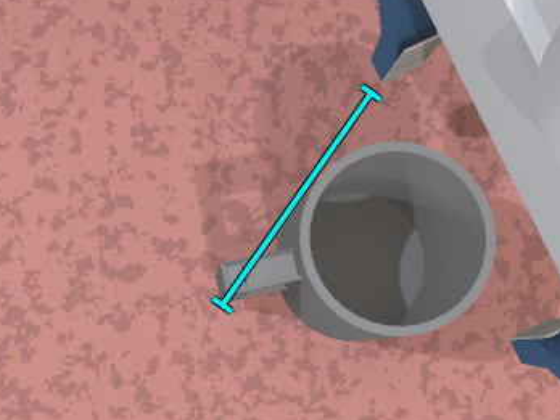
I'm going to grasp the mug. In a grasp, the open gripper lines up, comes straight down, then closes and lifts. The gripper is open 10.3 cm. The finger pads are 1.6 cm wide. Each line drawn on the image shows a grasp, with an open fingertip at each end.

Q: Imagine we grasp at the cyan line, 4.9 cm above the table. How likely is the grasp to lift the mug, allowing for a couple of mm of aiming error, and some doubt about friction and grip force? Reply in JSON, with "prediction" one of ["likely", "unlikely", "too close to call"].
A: {"prediction": "likely"}
